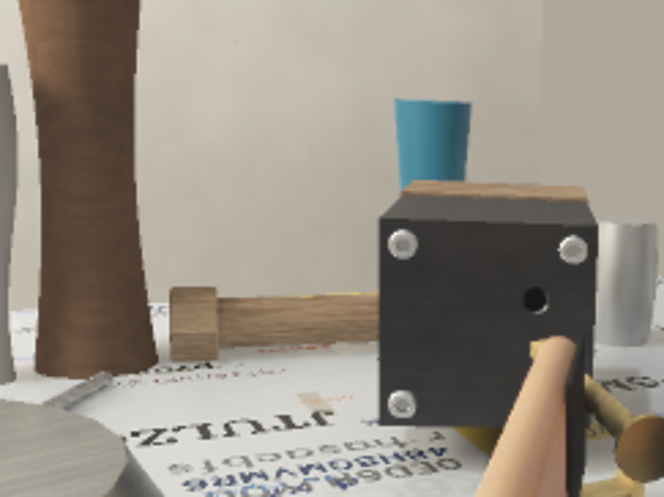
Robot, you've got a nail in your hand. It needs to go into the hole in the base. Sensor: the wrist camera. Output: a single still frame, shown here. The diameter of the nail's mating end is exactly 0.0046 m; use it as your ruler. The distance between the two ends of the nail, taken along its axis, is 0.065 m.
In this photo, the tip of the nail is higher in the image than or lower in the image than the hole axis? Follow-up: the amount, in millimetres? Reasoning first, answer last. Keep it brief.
Leading end at [532, 343], hole at [534, 300]
Gap along the axis ≈ 27.9 mm
Pushed straight in, it lands at [531, 314]
Its miss has a component of 13.4 px down in the image
Scale that way ≈ 4.36 px/mm
Offset = 13.4 / 4.36 = 3.1 mm
Final answer: 3.1 mm lower
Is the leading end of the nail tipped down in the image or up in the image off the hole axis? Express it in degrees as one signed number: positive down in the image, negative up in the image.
-1
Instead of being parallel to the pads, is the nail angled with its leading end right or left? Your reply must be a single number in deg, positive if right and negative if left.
-21
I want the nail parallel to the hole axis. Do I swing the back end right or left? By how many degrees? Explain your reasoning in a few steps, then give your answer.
Leading end at [532, 343]
50 mm back along its center line: [615, 418]
If it were straight, that would be at [535, 419]
The difference has a component of 80.1 px right
At about 6.43 px/mm, that's 80.1 / 6.43 = 12.5 mm
Its back end leans asin(12.5 / 50) = 14° that way, so its leading end points left
Final answer: 14 degrees left
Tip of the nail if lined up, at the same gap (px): [536, 328]
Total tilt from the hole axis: 14 degrees
